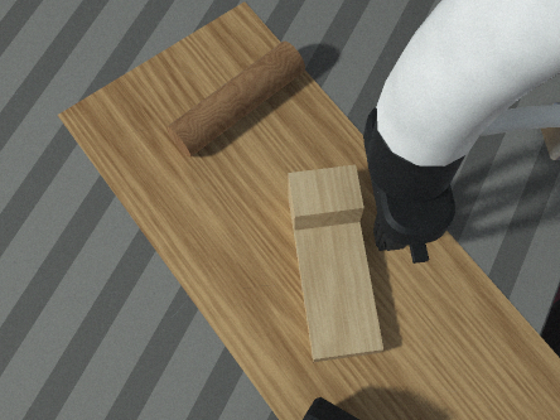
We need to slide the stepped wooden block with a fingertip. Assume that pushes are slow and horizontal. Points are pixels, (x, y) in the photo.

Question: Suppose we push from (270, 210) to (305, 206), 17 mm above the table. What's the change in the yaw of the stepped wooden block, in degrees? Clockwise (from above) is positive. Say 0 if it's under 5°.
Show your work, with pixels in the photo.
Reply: In the photo, it goes mostly right.
The center of mass is at (330, 241).
The push's line passes above the center of mass.
Pushing right, above the center of mass, turns it clockwise.
Answer: 11
